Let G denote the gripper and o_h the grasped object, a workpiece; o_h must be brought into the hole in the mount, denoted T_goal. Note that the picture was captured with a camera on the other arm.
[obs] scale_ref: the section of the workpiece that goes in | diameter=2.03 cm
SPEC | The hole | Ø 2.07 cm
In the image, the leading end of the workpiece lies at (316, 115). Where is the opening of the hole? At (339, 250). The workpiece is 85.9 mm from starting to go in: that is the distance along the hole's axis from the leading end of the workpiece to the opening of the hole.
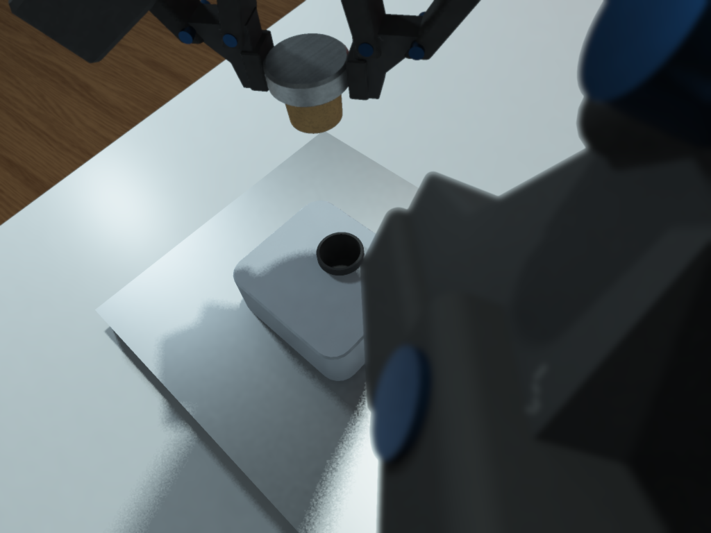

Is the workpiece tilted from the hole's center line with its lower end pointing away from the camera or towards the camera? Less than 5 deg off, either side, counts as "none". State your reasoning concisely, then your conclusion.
If it were straight, the workpiece would be seen about 50° from end-on
It's seen about 50° from end-on
Its tail end leans 50 - 50 = 0°
So: none
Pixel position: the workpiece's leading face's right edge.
(342, 110)
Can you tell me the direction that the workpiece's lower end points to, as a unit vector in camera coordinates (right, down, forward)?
[0.08, 0.55, 0.83]
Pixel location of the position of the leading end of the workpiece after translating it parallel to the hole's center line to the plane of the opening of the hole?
(339, 250)
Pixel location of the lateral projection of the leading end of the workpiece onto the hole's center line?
(316, 115)
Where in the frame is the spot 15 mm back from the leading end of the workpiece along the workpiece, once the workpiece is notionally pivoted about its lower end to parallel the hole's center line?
(310, 80)
